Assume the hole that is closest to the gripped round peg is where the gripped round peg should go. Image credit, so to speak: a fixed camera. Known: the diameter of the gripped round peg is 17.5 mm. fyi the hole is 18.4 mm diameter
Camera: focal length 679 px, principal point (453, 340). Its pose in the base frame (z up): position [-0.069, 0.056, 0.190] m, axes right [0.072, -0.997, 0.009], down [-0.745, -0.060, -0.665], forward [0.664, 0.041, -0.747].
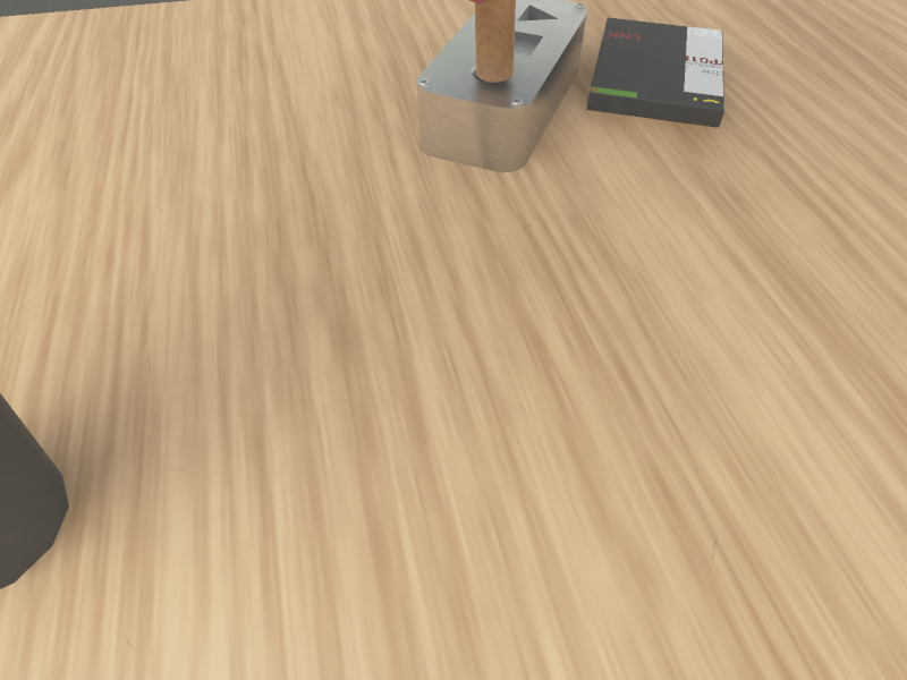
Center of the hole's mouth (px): (492, 72)
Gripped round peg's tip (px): (494, 71)
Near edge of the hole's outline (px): (491, 81)
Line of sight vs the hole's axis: 63°
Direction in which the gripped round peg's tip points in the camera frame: [0.04, 0.63, 0.78]
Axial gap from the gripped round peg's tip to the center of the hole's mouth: 3.1 mm
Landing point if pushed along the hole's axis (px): (494, 78)
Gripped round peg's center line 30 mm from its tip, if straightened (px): (498, 5)
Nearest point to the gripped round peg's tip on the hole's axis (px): (492, 66)

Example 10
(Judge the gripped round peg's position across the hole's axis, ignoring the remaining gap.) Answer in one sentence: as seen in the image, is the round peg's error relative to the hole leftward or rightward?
Its error is rightward.

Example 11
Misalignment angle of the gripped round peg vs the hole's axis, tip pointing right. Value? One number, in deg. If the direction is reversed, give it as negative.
3

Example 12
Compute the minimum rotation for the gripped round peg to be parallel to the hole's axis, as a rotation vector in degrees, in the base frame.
[2, 3, 0]

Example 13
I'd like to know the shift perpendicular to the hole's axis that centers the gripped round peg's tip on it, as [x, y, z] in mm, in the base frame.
[5.5, 1.2, 0.0]

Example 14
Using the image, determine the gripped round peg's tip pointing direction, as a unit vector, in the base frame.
[0.05, -0.04, -1.00]

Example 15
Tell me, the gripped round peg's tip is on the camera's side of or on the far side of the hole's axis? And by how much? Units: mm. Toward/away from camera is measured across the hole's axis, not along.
Camera's side, 5.5 mm
